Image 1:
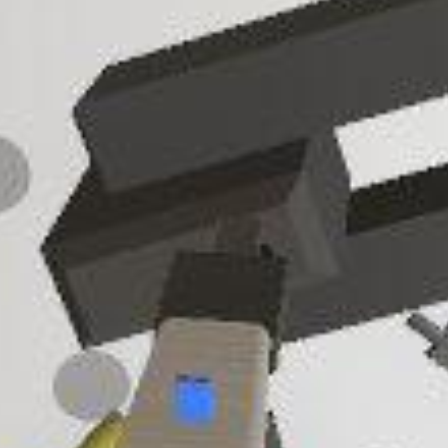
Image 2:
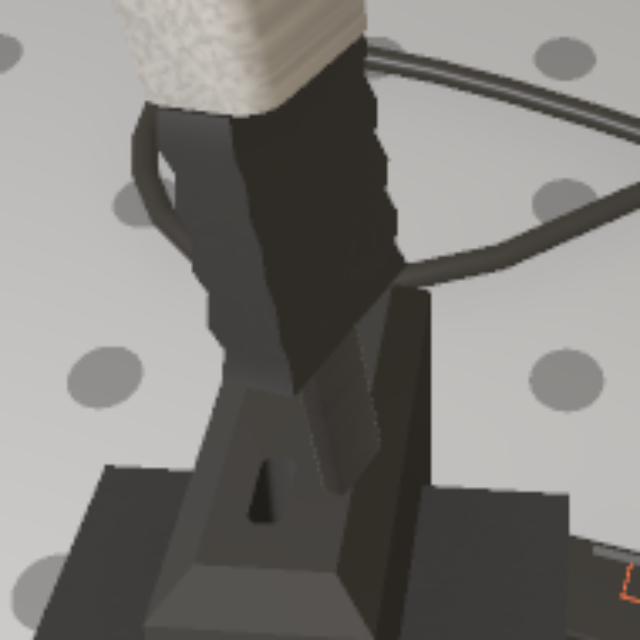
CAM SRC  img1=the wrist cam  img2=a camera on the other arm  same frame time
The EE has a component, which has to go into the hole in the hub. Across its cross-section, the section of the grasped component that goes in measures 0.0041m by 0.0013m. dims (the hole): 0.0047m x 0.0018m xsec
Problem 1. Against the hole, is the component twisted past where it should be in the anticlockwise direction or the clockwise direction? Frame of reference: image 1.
clockwise

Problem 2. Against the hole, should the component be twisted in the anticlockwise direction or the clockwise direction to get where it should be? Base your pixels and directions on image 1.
anticlockwise

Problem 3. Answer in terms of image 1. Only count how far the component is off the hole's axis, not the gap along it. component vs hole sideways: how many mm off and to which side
2 mm, left

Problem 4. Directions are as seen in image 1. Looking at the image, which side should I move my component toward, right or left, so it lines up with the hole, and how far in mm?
Right, 2 mm

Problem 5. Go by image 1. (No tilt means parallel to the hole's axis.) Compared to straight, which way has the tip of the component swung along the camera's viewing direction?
Toward the camera

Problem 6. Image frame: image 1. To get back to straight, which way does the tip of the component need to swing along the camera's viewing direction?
Away from the camera

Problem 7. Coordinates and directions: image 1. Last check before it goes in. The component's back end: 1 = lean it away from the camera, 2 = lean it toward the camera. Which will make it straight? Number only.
2

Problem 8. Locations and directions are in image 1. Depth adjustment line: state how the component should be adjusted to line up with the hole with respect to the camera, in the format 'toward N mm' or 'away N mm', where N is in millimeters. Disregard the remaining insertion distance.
away 4 mm

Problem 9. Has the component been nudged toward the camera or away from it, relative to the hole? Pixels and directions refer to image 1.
Toward it
